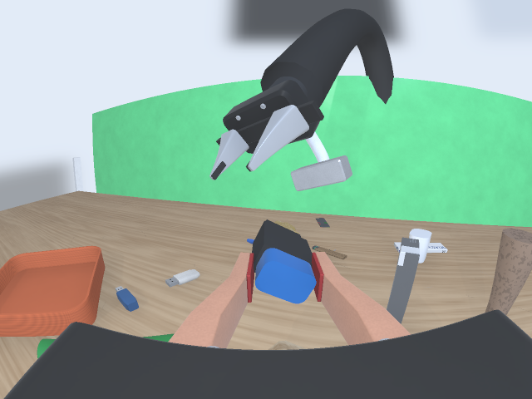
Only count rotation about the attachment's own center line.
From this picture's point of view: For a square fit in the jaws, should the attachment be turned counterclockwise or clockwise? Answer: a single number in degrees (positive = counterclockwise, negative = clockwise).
26.4
